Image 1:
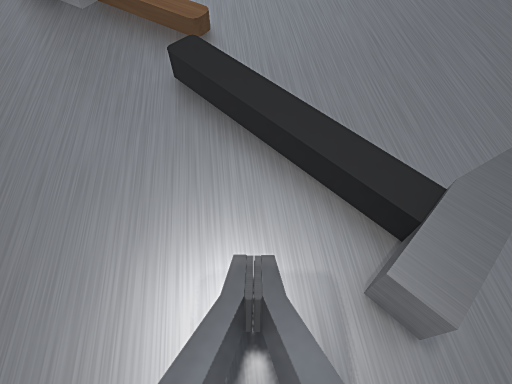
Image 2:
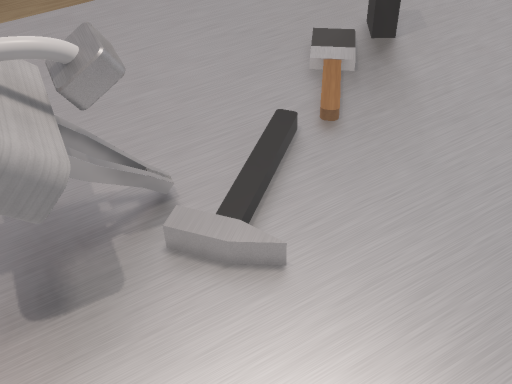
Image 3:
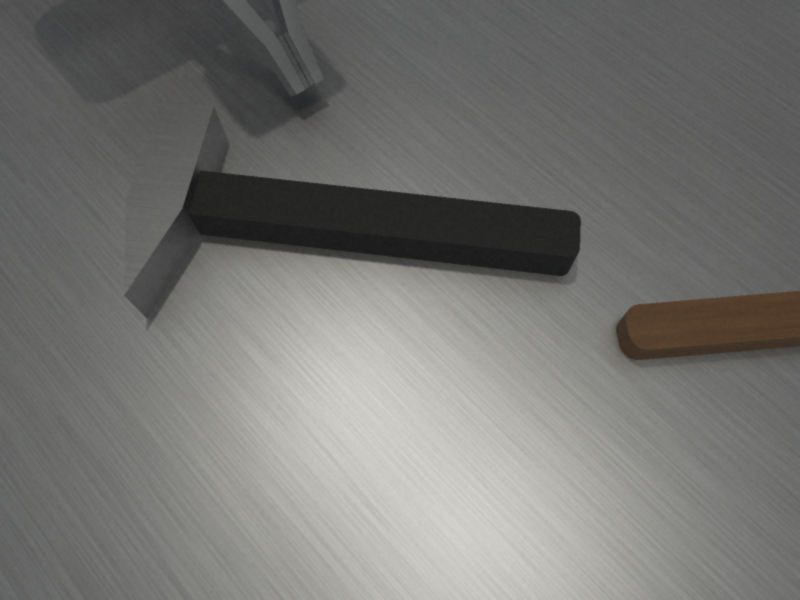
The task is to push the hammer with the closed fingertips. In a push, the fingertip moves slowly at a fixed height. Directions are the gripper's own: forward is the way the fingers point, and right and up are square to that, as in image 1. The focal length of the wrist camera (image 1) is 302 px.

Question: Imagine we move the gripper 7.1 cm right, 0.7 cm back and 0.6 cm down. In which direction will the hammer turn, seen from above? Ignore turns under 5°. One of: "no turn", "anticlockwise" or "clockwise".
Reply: anticlockwise
